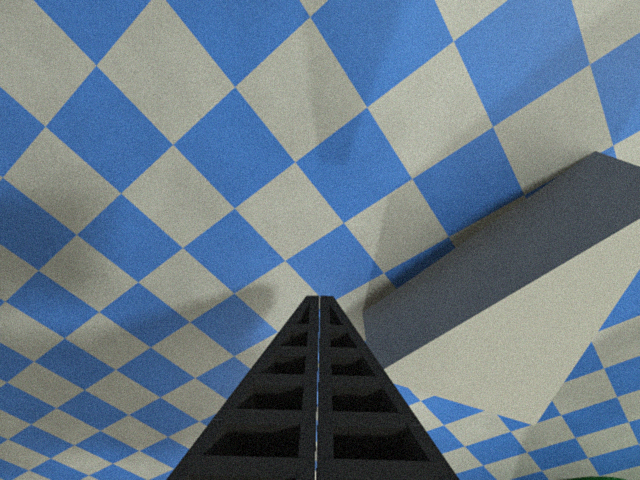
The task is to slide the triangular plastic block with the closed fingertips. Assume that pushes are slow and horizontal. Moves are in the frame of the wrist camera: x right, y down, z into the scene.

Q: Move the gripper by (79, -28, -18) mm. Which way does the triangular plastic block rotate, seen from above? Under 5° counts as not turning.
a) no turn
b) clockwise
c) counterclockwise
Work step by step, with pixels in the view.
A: The push goes from (319, 308) to (636, 212).
In the view, it goes mostly right.
The center of mass is at (492, 316). Projected to the push's height, it's at (505, 337).
The push's line passes above the center of mass.
Pushing right, above the center of mass, turns it clockwise.
Answer: b

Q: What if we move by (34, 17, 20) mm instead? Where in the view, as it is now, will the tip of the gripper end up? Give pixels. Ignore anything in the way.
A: (413, 343)

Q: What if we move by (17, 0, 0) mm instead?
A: (376, 308)

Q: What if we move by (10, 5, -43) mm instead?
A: (378, 392)

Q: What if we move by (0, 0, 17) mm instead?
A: (319, 298)
